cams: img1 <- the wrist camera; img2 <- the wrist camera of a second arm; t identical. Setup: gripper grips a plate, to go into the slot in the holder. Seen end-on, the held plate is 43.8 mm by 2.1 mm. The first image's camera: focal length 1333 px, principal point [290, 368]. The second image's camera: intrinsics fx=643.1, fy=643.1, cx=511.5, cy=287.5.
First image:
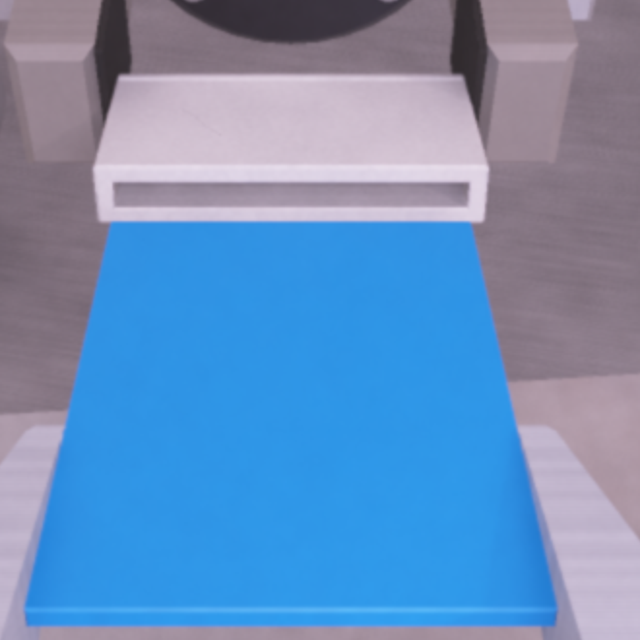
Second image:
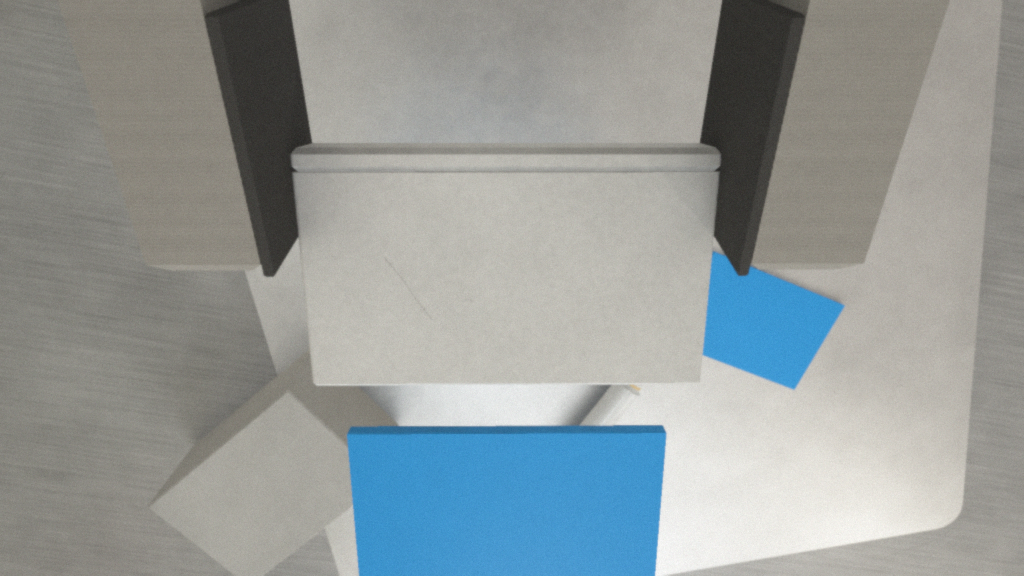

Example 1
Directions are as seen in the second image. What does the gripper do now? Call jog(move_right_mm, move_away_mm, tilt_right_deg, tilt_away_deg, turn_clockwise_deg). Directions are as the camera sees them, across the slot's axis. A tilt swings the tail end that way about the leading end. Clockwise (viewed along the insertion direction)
jog(0.0, 0.0, 0, 0, 0)
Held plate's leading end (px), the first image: [290, 228]
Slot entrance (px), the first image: [290, 195]
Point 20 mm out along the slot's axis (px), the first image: [290, 277]
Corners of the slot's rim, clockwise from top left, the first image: [112, 182], [469, 182], [467, 208], [114, 208]
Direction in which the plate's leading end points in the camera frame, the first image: [0.00, -0.58, 0.82]
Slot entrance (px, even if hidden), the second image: [507, 372]
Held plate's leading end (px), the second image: [507, 428]
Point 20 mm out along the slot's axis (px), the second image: [507, 500]
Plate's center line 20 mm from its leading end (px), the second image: [507, 549]
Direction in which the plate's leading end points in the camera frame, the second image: [0.00, -0.96, -0.29]
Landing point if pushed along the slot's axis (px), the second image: [507, 372]
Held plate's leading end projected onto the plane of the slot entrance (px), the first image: [290, 195]
